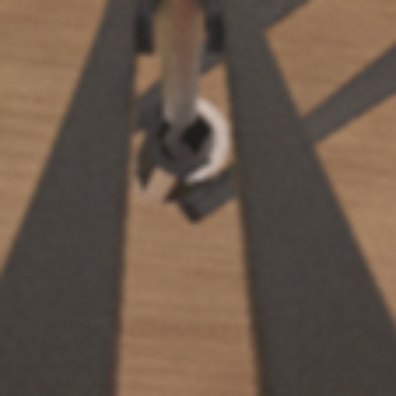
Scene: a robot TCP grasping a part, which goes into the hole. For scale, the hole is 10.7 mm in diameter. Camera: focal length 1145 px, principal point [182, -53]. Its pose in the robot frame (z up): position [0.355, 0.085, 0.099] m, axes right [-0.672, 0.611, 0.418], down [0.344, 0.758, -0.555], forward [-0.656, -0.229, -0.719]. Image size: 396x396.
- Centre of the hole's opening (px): [187, 137]
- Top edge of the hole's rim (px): [187, 109]
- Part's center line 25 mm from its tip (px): [180, 73]
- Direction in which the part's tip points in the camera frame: [0.00, 0.36, 0.93]

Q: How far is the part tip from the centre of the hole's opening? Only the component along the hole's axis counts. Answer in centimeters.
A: Can't tell exactly from nearly end-on: roughly 0.00 to 2.20 cm. A side view would help.
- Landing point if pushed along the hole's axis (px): [178, 114]
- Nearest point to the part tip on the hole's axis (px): [190, 132]

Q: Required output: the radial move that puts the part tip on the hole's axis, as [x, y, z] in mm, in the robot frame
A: [1.2, 4.4, -0.6]

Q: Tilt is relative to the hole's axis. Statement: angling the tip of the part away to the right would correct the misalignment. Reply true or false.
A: false

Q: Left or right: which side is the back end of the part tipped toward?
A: Left

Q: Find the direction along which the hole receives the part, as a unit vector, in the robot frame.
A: [-0.41, -0.01, -0.91]

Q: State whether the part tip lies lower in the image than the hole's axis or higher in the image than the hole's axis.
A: Higher

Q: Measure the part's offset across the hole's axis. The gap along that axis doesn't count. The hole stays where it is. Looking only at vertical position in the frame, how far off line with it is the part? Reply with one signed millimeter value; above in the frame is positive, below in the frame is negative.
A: +4.3 mm

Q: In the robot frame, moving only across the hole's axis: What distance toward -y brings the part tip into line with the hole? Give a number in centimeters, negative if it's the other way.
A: -0.44
